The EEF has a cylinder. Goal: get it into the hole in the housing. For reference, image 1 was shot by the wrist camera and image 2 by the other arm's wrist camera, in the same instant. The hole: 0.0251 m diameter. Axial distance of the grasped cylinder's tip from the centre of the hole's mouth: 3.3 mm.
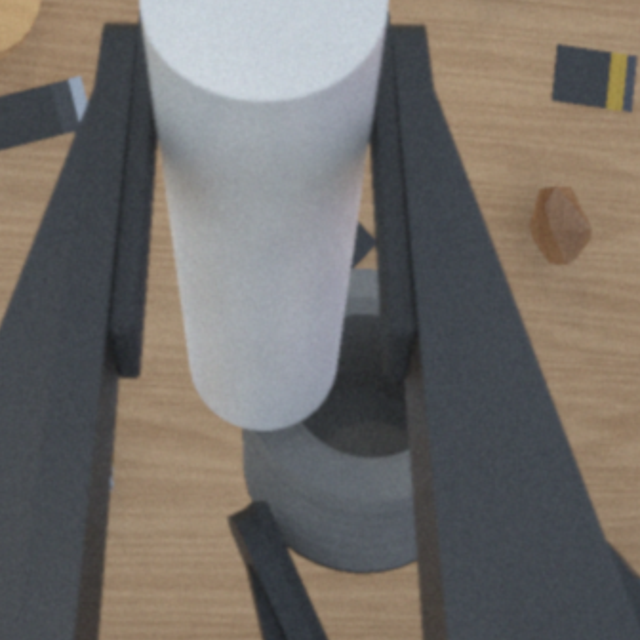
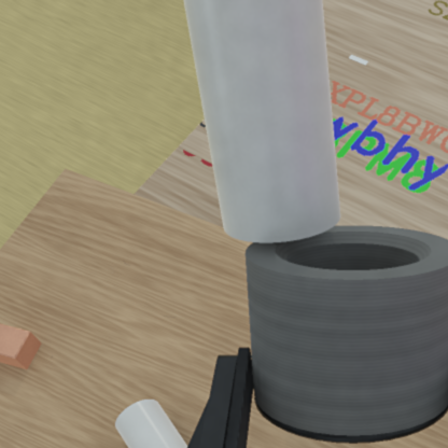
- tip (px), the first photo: (263,357)
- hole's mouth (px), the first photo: (368,377)
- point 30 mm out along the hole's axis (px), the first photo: (382,275)
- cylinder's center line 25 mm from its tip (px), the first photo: (263,295)
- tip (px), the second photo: (282,220)
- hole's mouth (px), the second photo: (353,249)
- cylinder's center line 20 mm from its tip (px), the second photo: (268,114)
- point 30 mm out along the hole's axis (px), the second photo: (353,74)
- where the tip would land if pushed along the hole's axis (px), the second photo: (283,237)
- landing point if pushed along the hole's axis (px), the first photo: (263,367)

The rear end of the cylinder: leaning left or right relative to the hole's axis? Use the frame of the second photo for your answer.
left

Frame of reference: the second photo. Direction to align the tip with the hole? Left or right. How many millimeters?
13 mm right

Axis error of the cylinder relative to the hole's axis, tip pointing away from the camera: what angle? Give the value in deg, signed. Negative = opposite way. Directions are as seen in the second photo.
7

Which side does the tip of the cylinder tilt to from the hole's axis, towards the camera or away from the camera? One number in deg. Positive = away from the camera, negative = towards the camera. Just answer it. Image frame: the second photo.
7

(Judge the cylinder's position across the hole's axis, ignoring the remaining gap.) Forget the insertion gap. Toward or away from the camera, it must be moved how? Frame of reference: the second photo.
Toward the camera

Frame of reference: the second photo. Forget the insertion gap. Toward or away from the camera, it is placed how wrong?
Too far away from the camera
